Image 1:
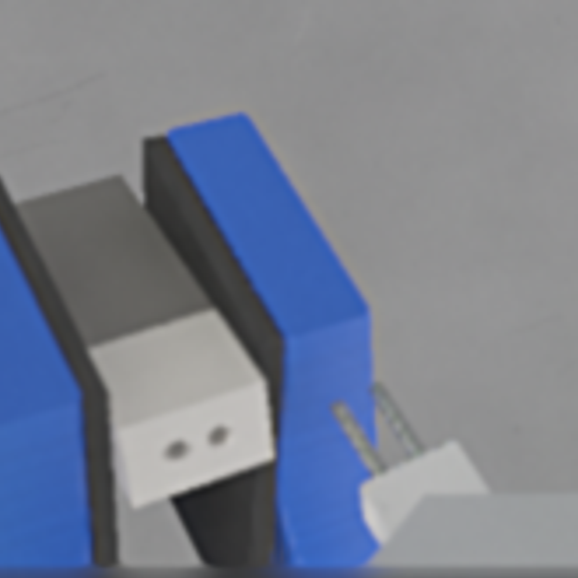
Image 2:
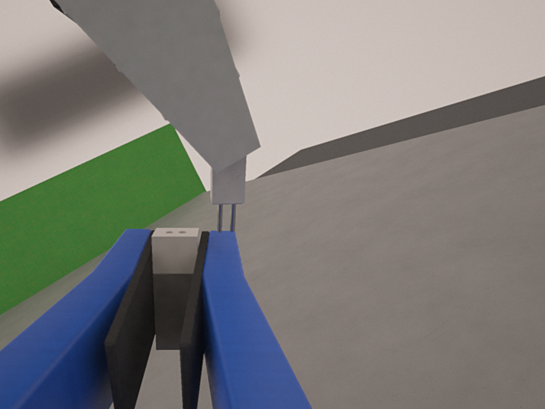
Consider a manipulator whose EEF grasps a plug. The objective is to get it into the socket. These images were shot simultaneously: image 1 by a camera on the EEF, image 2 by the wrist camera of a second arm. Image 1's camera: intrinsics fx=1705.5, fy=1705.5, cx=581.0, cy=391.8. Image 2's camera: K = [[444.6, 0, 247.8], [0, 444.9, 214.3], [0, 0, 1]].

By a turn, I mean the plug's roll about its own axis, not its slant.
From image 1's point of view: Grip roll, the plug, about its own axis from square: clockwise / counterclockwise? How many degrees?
counterclockwise, 7°
